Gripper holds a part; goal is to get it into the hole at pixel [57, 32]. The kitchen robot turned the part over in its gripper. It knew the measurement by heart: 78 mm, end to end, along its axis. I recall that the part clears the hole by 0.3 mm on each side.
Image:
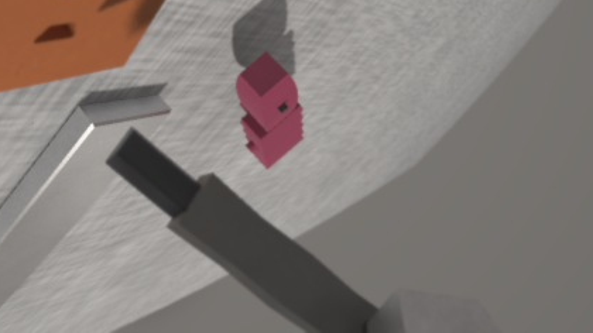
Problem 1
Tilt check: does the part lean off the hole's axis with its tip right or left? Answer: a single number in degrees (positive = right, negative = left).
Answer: -10

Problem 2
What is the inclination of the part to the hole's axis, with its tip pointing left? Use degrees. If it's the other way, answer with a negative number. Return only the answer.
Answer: 10
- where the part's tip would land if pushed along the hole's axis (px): (54, 56)
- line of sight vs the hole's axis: 61°

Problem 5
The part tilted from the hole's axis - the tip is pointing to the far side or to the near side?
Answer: near side

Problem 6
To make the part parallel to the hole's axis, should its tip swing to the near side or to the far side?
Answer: far side
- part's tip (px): (121, 142)
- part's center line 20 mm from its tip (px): (261, 257)

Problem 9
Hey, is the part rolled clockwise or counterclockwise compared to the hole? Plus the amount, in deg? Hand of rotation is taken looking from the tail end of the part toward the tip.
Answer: 25° counterclockwise

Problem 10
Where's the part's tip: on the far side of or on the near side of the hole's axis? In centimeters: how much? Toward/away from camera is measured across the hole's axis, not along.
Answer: 0.4 cm to the far side

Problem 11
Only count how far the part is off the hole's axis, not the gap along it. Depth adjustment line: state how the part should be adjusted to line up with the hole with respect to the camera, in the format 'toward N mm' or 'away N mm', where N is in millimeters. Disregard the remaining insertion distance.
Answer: toward 4 mm
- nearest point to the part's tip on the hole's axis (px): (128, 120)
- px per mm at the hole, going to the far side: 4.7

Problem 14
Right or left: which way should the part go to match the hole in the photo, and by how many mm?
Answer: Right, 2 mm

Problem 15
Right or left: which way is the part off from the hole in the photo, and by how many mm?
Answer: Left, 2 mm

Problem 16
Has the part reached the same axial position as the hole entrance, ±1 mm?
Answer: no
